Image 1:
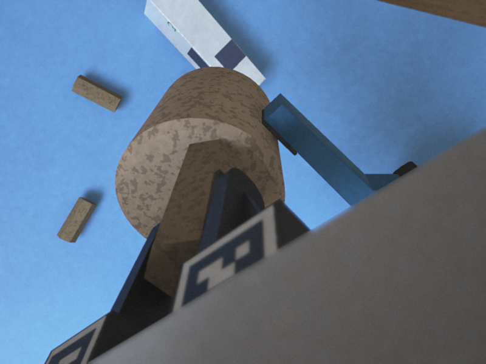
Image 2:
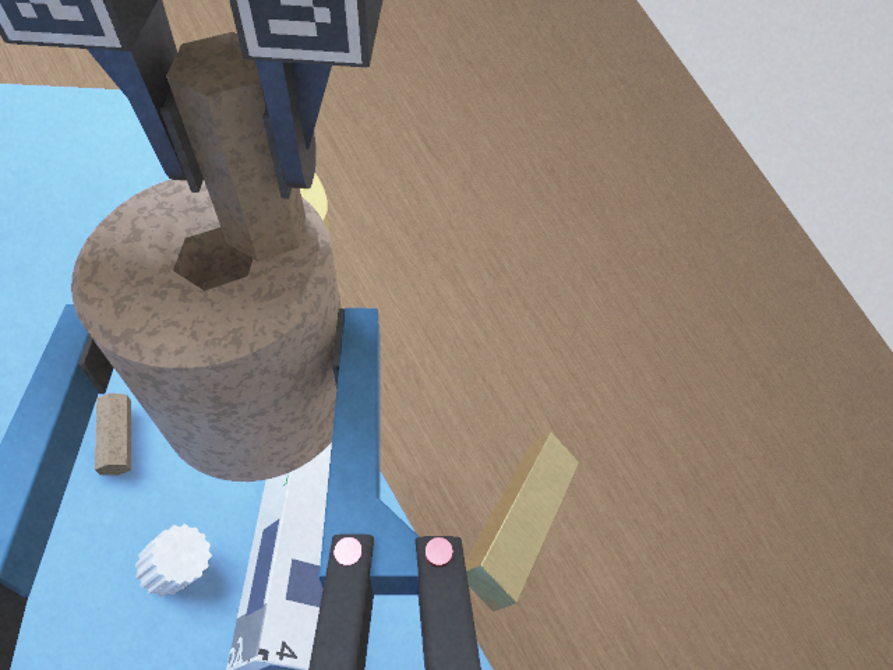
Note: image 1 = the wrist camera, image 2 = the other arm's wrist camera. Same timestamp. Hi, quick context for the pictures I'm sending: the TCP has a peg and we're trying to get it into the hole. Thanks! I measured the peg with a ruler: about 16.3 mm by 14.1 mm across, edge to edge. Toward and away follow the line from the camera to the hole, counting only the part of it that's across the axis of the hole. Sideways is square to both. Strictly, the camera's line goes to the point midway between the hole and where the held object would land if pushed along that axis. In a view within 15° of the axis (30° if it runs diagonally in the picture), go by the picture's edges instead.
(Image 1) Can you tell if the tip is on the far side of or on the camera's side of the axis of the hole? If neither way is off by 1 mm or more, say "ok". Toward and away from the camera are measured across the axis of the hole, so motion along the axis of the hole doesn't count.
camera's side
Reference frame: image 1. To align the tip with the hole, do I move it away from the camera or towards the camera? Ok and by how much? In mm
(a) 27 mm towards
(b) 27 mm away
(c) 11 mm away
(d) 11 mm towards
c
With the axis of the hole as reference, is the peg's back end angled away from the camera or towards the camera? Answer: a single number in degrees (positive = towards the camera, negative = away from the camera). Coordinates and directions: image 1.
0
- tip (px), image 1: [211, 165]
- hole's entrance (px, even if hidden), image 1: [208, 198]
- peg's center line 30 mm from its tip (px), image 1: [194, 243]
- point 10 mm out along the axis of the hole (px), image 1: [204, 221]
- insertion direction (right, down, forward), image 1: [0.02, -0.54, 0.84]
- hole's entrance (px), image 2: [215, 256]
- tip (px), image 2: [267, 230]
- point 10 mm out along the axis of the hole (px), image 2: [202, 220]
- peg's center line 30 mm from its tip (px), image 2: [231, 102]
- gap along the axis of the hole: 0 mm
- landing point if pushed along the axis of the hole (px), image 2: [267, 230]
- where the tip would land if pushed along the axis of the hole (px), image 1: [211, 164]
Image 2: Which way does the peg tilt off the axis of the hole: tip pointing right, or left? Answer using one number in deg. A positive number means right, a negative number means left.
0
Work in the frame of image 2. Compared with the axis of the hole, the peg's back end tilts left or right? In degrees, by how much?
0°
